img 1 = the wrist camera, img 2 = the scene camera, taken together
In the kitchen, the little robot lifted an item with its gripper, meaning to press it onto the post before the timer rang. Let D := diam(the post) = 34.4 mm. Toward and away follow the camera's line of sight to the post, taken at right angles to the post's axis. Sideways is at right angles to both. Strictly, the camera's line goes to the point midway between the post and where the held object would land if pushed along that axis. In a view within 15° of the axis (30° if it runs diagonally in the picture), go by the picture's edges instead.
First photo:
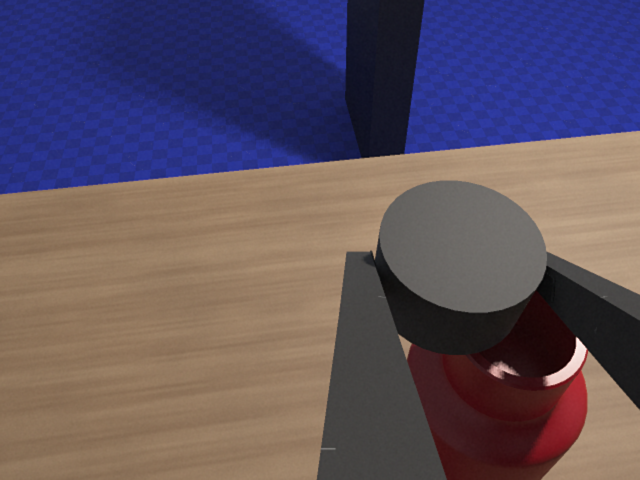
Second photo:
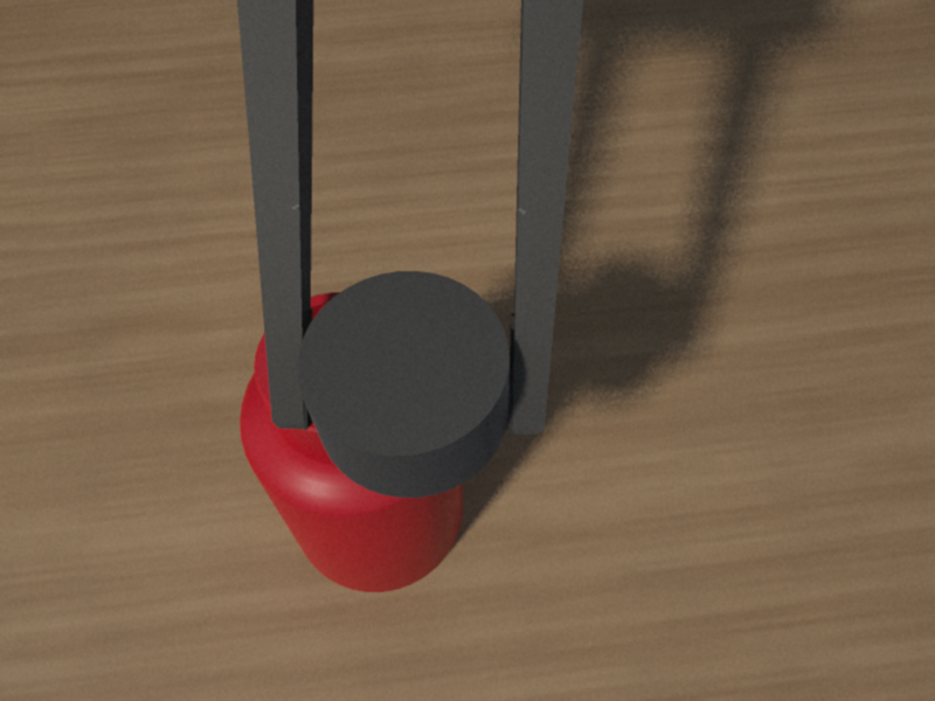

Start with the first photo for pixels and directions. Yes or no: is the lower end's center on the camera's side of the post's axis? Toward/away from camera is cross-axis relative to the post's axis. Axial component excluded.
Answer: no

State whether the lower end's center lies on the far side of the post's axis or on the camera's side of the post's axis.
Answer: far side

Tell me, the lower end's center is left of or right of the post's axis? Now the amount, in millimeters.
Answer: left, 22 mm

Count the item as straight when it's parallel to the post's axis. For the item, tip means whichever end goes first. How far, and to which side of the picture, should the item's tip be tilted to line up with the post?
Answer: 3° to the right
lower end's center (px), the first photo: [445, 287]
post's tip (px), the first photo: [520, 327]
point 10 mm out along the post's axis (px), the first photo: [531, 306]
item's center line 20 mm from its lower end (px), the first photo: [461, 243]
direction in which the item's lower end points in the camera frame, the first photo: [-0.03, 0.62, 0.79]
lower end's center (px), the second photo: [413, 407]
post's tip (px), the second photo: [332, 358]
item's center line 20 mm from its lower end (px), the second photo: [403, 361]
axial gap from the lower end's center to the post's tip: 1 mm
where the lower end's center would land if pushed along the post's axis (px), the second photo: [413, 410]
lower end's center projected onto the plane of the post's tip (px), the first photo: [444, 290]
